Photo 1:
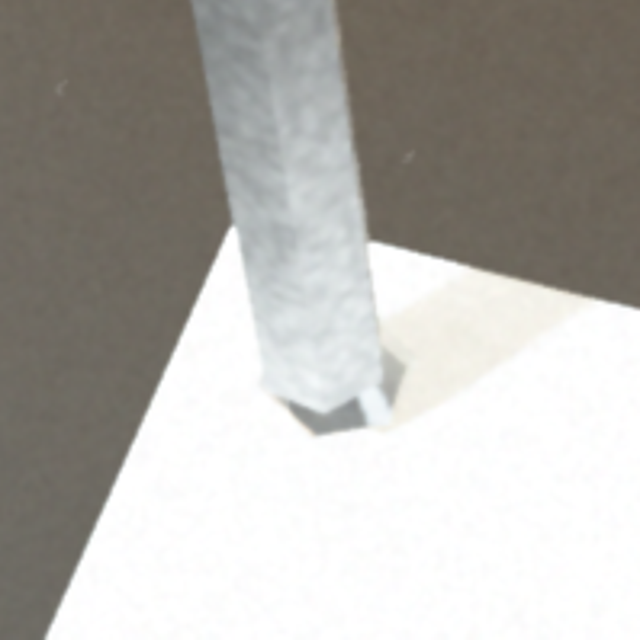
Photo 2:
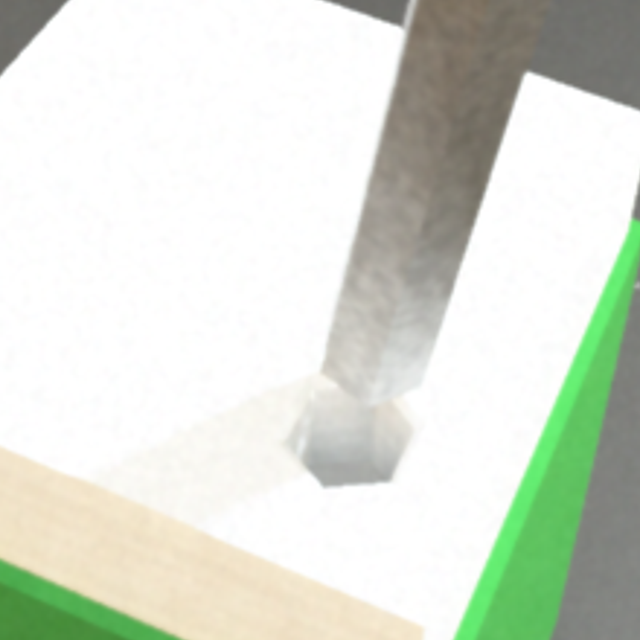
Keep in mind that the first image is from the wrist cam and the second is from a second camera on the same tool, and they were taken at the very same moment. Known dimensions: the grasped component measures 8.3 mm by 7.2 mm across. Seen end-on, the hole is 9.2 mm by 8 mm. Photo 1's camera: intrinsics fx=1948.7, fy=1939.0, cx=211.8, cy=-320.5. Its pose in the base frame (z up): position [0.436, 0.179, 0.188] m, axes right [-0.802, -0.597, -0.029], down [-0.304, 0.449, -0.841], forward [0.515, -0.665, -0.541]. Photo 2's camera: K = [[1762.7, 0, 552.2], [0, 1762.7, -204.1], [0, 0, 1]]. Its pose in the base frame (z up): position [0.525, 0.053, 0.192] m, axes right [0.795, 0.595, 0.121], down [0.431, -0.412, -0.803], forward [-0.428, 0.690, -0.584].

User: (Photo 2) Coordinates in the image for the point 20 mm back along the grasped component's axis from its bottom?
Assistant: (426, 176)
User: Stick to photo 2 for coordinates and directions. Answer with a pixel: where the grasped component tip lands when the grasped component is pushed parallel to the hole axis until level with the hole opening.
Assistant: (369, 397)
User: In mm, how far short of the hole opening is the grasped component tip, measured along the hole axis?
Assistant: 4 mm
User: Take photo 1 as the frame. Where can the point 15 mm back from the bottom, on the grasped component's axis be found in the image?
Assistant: (295, 186)
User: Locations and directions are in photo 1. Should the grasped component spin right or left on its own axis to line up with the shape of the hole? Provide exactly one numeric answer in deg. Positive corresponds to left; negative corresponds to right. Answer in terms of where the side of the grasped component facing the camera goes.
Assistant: 18
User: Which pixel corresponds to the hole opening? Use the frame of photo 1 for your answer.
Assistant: (337, 371)
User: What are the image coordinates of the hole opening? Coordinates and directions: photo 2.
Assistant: (351, 429)
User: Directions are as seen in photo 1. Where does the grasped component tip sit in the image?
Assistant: (323, 362)
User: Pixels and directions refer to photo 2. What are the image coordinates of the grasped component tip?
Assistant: (373, 358)
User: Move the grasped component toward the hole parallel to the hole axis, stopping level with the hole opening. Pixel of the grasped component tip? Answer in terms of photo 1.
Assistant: (323, 408)
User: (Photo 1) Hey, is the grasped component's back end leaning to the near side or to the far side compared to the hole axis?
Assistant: far side
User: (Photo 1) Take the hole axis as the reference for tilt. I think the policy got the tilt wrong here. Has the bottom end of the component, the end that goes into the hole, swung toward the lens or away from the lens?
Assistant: toward
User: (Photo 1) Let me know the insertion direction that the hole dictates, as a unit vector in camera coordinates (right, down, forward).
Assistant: [0.03, 0.84, 0.54]
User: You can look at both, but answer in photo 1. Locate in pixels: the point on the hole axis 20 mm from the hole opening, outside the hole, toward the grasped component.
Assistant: (339, 150)
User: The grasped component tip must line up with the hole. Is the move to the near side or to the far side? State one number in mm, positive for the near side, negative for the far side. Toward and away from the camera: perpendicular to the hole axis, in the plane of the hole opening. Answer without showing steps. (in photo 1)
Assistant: -3
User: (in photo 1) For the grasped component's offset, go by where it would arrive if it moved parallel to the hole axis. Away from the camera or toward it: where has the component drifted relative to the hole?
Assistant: Toward it
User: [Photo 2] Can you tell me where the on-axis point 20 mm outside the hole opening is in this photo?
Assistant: (368, 241)
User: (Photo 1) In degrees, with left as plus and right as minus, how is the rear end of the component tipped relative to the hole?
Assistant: +6°
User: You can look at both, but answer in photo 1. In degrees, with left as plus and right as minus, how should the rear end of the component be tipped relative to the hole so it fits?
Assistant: -6°
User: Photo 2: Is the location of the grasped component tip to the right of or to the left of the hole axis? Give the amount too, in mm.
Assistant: 1 mm right
